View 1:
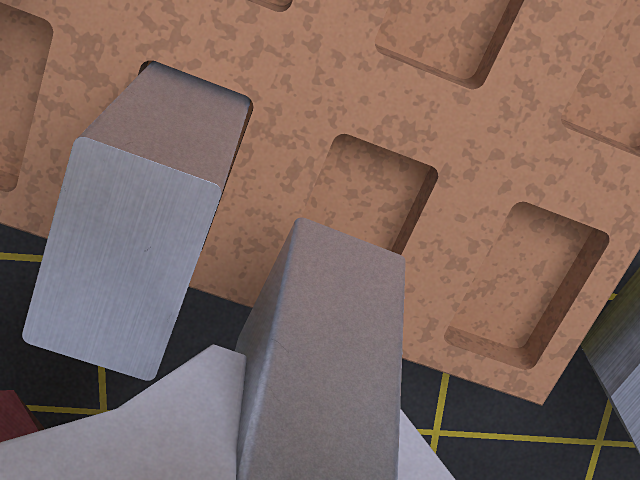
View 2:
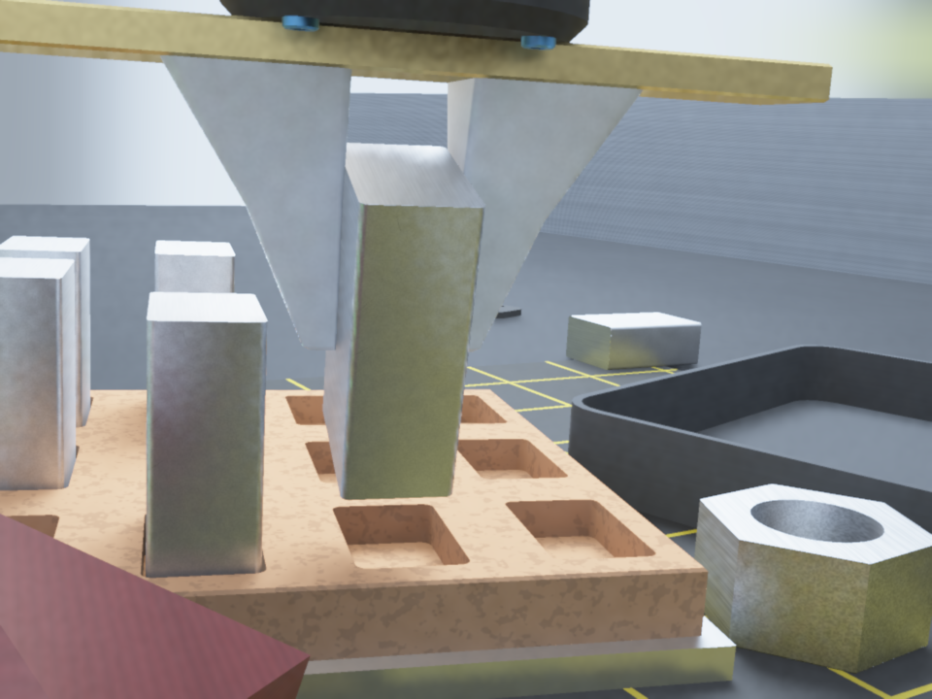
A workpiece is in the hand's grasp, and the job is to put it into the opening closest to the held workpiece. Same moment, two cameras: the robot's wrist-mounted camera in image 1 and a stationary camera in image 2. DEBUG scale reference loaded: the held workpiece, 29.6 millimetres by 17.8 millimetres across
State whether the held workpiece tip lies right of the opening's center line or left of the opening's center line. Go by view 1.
Left

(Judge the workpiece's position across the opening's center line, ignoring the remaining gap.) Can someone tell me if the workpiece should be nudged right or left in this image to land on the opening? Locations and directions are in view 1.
It should be nudged right.

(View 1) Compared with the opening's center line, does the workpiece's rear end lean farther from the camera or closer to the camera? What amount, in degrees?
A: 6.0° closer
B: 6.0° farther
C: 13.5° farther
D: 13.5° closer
C

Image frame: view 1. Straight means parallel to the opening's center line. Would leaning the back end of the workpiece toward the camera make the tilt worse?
No

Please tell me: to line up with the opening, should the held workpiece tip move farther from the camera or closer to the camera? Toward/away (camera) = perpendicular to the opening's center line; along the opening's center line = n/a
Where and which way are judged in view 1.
Closer

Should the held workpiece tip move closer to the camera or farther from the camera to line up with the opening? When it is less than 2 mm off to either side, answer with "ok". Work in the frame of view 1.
Closer

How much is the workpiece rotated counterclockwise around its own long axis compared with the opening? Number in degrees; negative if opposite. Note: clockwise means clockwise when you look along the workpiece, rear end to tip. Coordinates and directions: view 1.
-1.1

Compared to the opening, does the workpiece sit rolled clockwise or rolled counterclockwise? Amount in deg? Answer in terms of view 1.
Clockwise, 1.1°

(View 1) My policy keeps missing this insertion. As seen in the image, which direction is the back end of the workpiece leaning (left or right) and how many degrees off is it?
Left, 7.4 degrees

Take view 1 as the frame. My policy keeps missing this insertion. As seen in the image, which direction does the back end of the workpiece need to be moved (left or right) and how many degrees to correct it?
Right, 7.4 degrees

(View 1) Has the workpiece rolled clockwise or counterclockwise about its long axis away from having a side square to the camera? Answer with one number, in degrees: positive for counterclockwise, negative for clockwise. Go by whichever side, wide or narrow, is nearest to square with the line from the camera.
-14.7
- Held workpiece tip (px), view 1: [316, 302]
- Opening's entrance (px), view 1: [355, 229]
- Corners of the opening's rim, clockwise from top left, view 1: [337, 130], [442, 170], [371, 317], [273, 284]
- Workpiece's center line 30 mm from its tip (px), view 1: [290, 460]
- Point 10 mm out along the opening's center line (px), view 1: [357, 253]
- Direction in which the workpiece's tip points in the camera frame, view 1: [0.11, -0.62, 0.78]
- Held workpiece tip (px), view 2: [384, 449]
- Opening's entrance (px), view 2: [397, 533]
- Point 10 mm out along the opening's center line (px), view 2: [400, 479]
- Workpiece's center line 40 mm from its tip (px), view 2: [402, 222]
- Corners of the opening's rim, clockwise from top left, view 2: [330, 506], [431, 503], [472, 564], [357, 569]
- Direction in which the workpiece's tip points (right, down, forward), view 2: [-0.10, 0.90, 0.43]
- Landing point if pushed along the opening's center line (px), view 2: [379, 549]
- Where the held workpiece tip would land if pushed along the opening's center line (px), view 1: [316, 254]

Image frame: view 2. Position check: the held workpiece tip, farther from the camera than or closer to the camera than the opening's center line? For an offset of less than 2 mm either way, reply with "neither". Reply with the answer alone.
Closer

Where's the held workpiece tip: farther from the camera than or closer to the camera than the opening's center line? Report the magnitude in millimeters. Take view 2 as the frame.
Closer, 8 mm
